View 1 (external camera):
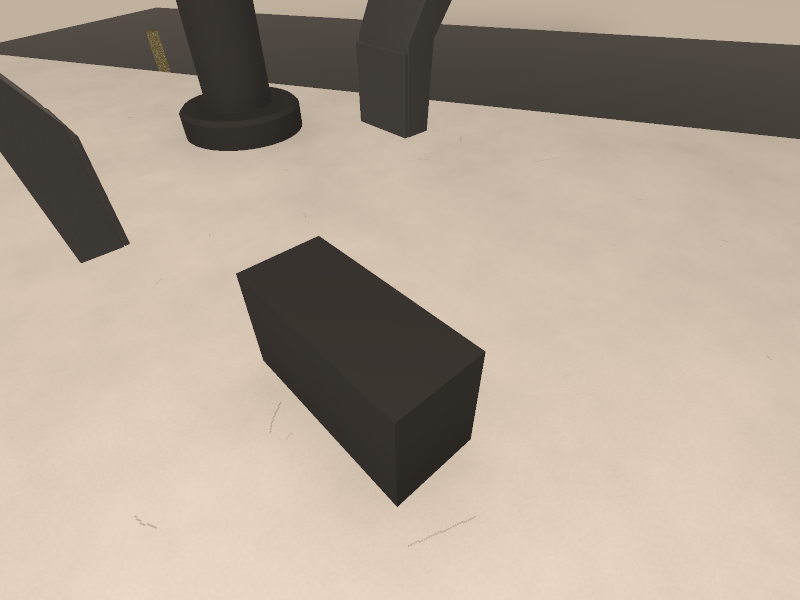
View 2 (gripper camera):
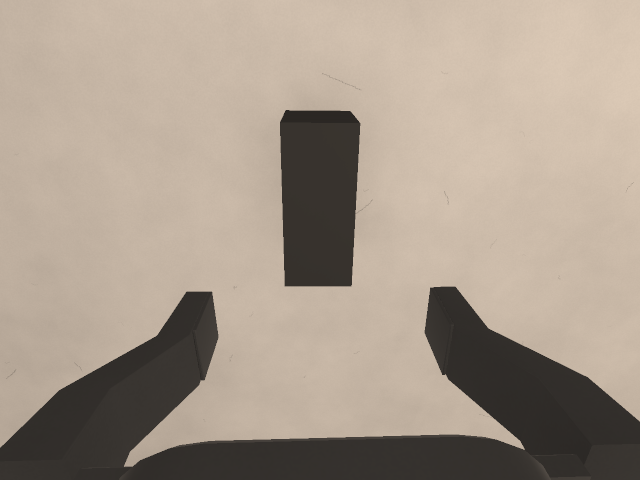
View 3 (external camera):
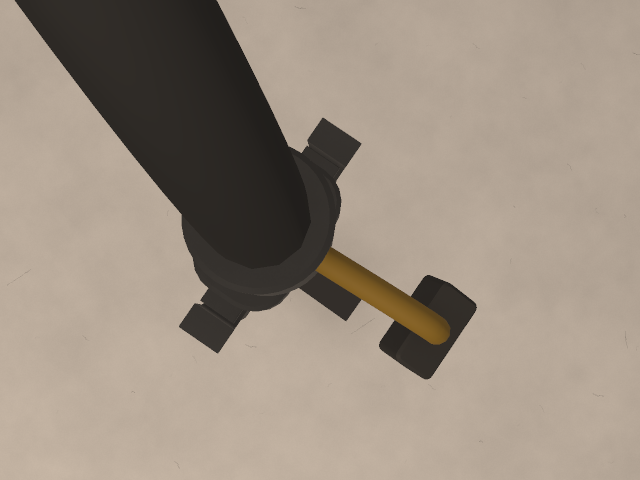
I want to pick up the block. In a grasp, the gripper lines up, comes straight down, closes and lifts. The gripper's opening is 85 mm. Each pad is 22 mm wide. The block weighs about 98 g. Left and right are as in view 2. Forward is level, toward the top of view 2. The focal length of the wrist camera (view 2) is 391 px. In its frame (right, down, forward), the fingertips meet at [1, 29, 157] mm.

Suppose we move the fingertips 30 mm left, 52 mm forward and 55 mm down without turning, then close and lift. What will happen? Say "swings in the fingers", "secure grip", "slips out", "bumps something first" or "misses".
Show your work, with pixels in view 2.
Open fingertips: [164, 154] and [345, 152]
Their height above the table: 22 mm
Way in: a finger hits the block at [350, 137].
Answer: bumps something first

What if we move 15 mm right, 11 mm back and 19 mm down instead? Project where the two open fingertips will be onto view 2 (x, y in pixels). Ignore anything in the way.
[261, 310] and [446, 307]

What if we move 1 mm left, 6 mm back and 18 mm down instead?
[224, 301] and [413, 297]

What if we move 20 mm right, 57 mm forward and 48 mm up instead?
[229, 231] and [593, 225]

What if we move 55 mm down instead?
[238, 252] and [398, 250]

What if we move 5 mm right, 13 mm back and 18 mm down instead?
[237, 315] and [423, 311]

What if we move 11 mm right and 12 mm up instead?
[237, 332] and [463, 327]

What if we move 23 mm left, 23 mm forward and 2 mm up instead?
[146, 266] and [375, 262]

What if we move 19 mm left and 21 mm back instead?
[174, 356] and [376, 352]
